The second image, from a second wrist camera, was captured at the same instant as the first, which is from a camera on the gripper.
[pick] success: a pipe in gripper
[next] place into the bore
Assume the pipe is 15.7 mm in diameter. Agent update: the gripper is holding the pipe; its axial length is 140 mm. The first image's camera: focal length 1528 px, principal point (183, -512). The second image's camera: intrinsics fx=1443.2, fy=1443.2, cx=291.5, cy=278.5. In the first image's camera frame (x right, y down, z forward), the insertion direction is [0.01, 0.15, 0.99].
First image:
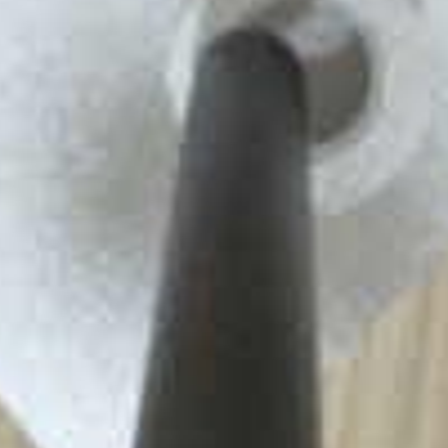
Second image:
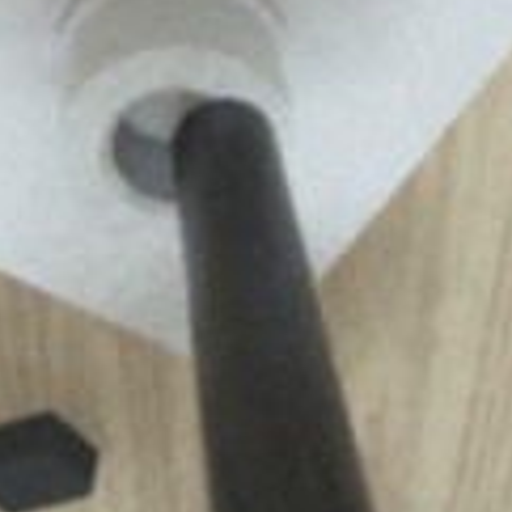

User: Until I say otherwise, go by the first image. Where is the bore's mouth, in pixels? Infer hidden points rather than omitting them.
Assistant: (302, 75)

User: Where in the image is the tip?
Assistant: (249, 86)

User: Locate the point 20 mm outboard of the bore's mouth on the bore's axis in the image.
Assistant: (312, 112)

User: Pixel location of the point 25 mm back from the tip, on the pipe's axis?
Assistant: (244, 163)

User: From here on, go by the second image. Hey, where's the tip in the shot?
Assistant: (224, 147)

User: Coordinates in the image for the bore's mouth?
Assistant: (177, 155)

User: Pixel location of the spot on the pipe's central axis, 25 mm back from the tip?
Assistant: (238, 224)

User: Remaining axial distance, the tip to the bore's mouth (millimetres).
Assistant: 2.5 mm

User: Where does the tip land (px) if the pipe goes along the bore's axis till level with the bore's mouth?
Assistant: (223, 138)

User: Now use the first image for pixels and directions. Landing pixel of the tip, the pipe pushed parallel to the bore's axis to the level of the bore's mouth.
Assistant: (248, 82)

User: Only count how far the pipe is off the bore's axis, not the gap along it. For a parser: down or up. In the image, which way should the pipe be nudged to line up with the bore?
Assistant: up

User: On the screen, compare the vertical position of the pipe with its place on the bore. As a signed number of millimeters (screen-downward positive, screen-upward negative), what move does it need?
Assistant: -0.9 mm

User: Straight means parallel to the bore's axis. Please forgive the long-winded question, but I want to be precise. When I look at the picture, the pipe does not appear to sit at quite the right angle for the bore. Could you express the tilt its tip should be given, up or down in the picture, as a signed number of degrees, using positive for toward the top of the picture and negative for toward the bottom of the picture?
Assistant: -7°

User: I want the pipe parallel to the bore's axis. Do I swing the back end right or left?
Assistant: right
